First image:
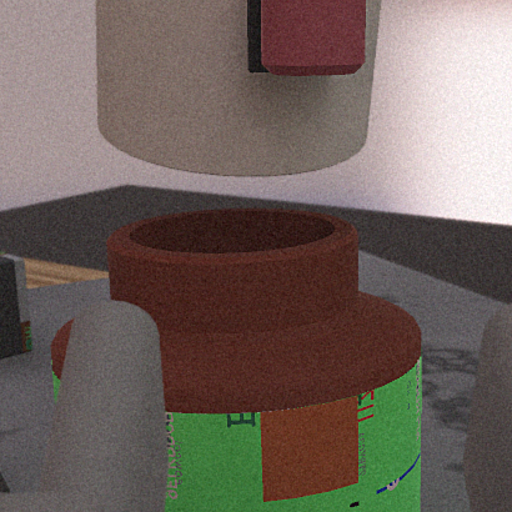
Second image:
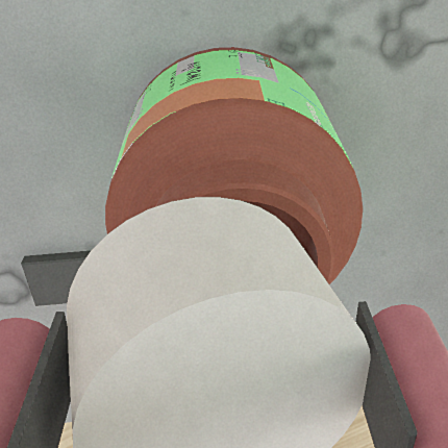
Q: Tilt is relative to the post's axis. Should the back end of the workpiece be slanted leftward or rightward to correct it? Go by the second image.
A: It should be slanted leftward.

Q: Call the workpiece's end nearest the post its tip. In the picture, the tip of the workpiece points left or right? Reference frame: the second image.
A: left

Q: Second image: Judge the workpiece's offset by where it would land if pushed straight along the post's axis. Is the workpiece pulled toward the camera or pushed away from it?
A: pulled

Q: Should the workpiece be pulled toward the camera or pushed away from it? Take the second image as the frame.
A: pushed

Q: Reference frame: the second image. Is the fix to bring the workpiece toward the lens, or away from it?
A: Away from the lens, 4.1 mm.

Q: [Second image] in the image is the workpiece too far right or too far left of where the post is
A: too far left
